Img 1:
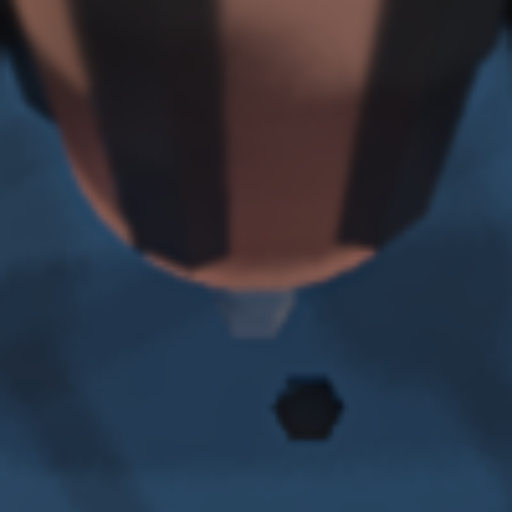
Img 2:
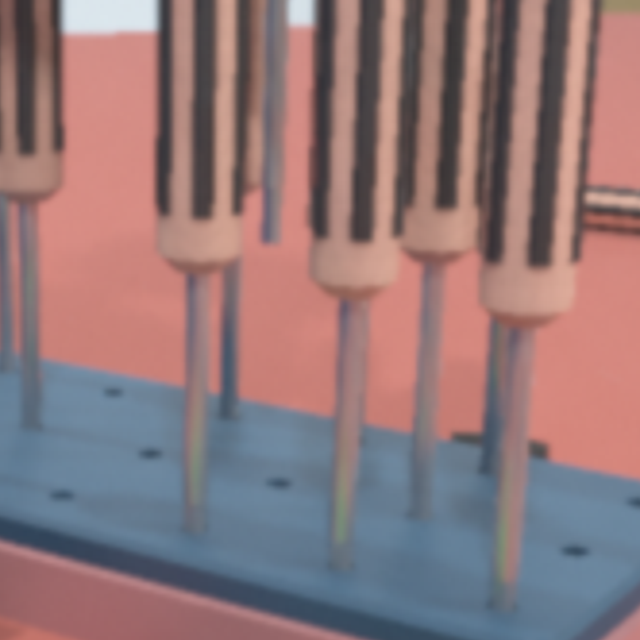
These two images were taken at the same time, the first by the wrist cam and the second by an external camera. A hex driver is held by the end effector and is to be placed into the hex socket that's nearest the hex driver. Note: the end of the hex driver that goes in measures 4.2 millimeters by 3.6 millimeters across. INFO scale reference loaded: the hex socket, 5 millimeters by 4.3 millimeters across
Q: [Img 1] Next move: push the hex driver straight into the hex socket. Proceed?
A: Not yet. Shift the hex driver 3.7 mm right and 1.1 mm down in the image. Then guide it straight in.
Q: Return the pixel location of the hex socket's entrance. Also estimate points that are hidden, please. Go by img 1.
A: [307, 408]
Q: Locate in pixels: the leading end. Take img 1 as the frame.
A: [253, 303]
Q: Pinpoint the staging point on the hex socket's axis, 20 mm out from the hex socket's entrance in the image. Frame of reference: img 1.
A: [314, 375]
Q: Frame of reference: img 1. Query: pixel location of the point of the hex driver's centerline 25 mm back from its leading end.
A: [254, 226]
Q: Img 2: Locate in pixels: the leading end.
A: [271, 242]
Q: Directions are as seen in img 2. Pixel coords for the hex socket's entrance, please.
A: [279, 483]
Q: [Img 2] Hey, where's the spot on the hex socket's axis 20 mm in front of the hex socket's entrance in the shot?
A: [282, 379]
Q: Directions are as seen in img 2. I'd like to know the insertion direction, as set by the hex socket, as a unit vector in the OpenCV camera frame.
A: [0.01, 0.94, 0.34]
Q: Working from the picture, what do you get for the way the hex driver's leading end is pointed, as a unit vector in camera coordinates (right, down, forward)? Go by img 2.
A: [0.01, 0.94, 0.34]
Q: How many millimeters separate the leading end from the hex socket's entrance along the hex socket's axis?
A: 44.4 mm
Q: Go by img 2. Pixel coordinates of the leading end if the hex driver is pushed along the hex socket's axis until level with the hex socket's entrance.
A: [264, 477]
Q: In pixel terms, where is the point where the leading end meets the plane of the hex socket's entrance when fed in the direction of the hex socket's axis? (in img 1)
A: [252, 392]
